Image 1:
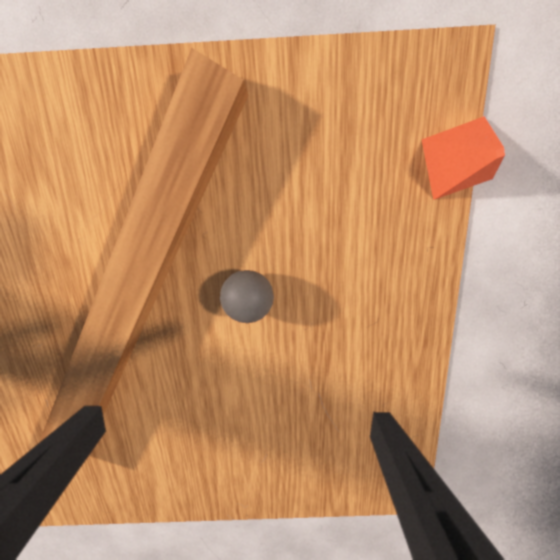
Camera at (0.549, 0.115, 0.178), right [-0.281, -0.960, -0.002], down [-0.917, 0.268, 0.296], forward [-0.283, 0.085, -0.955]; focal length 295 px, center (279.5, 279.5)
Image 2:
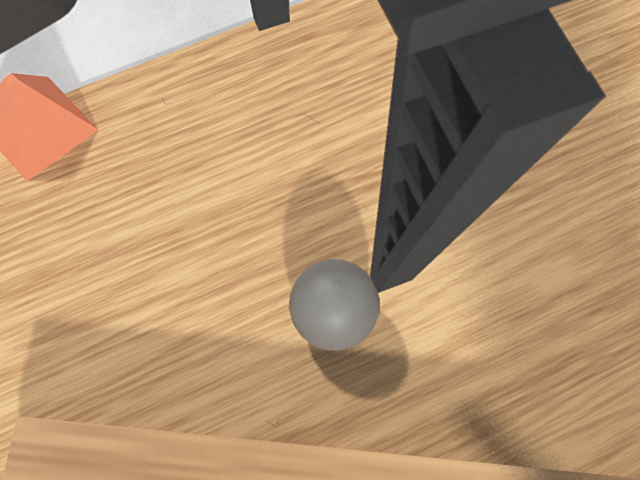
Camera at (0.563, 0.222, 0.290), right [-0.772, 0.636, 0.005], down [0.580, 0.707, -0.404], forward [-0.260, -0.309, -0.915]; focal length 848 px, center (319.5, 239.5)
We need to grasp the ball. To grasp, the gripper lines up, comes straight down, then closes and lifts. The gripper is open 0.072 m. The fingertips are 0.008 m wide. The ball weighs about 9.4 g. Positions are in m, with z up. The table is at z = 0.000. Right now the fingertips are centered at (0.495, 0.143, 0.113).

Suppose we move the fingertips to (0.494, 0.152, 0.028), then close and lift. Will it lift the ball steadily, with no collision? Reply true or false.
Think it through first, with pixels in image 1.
Open fingertips: (179, 307) and (310, 310)
Their height above the table: 0.028 m
Way in: clear.
The fingers overlap it by 0.004 m from their tips.
They meet a corner or a slope.
That's too steep for friction to hold.
Answer: false
